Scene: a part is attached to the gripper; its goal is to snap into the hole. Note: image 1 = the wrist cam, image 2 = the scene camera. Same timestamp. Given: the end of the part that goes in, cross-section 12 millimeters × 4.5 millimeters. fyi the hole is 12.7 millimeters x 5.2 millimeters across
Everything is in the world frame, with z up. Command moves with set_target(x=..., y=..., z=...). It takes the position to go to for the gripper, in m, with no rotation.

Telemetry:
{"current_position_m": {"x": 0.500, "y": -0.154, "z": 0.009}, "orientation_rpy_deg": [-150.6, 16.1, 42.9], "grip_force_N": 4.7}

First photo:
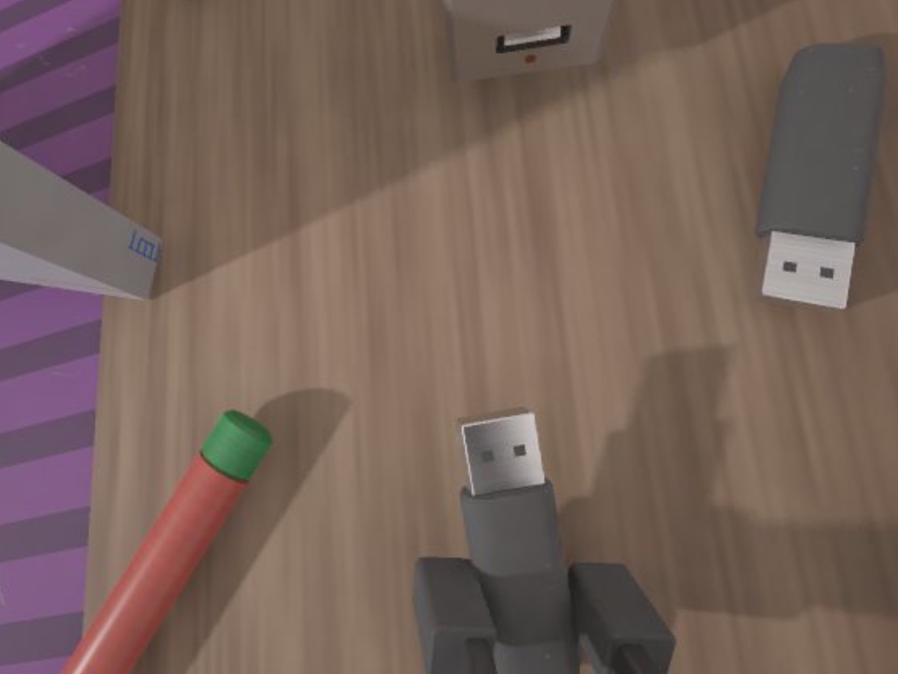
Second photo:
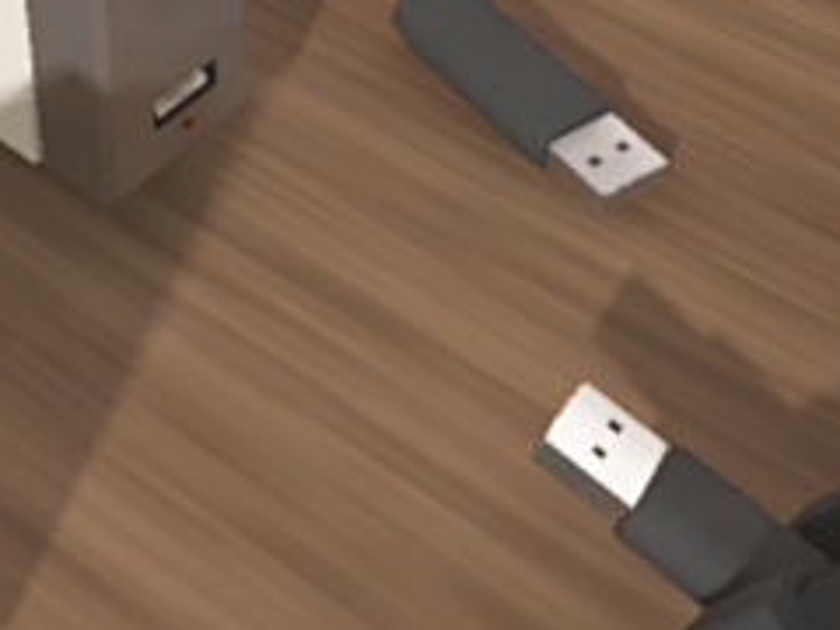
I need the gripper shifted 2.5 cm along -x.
set_target(x=0.475, y=-0.154, z=0.009)
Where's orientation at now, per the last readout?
[-150.6, 16.1, 42.9]
